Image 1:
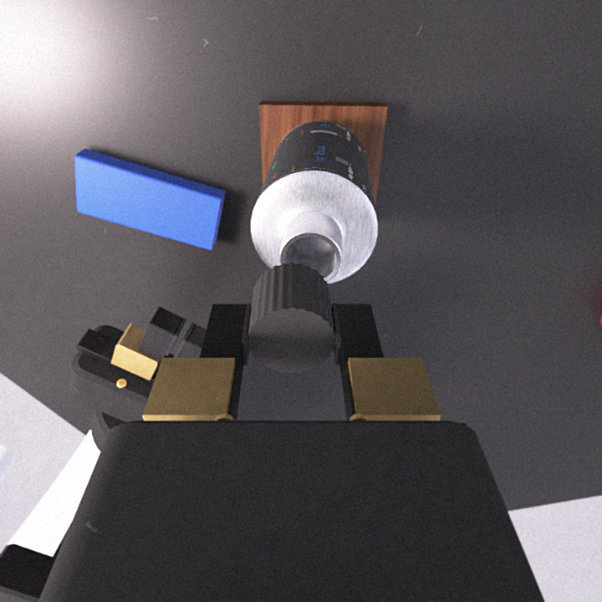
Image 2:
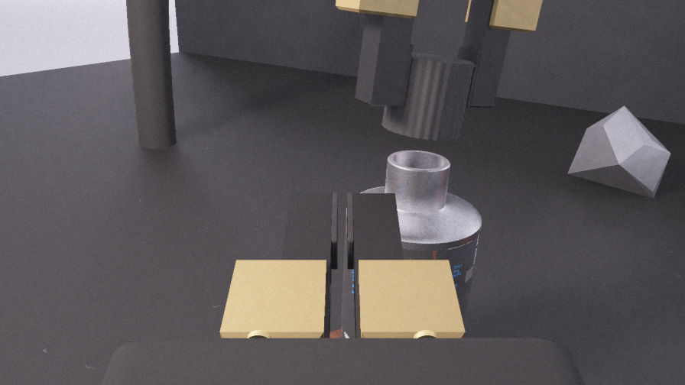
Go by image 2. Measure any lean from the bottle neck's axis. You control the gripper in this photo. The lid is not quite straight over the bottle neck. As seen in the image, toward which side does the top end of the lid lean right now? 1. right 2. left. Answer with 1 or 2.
1
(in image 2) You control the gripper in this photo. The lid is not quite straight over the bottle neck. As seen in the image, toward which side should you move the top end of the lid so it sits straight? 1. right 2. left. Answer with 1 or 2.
2
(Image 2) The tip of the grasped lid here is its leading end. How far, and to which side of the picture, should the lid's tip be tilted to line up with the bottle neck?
4° to the right
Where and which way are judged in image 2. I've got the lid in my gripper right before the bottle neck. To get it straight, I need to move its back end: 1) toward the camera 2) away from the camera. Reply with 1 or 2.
1
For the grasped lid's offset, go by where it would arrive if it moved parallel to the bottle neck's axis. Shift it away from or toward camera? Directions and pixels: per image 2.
Away
